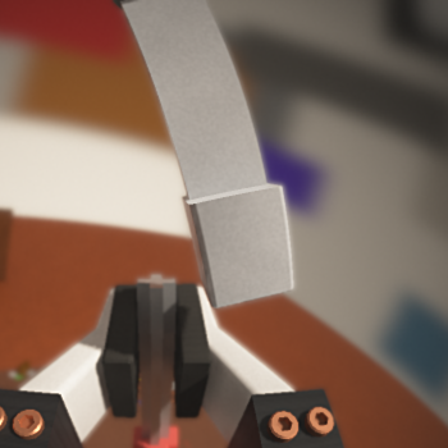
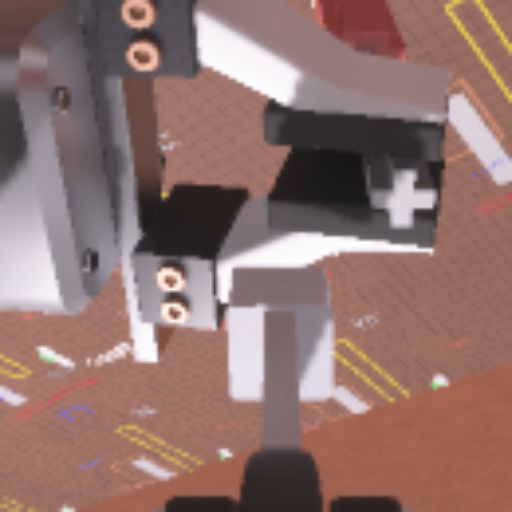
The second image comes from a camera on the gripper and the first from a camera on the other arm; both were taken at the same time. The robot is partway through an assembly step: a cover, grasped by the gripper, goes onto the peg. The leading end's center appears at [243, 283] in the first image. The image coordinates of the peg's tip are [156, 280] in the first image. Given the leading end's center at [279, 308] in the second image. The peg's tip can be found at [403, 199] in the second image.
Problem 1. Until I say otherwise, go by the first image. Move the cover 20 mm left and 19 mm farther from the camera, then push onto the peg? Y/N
No. Swing the cover's tail end 13° right, pivoting on its leading end. Then make that move, and push it straight on.
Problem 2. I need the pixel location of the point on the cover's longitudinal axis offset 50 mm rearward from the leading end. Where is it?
[176, 34]
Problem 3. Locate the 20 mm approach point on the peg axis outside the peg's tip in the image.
[154, 207]
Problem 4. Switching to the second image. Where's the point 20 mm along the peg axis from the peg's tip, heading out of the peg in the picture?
[418, 263]
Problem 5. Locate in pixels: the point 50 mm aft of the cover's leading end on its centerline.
[281, 460]
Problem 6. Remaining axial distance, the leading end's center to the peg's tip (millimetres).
7 mm
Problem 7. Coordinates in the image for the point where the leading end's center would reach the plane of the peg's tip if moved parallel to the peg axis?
[279, 284]
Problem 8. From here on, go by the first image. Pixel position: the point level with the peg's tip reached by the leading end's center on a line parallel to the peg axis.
[239, 316]
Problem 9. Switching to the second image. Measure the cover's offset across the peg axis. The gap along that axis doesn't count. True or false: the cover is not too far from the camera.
False
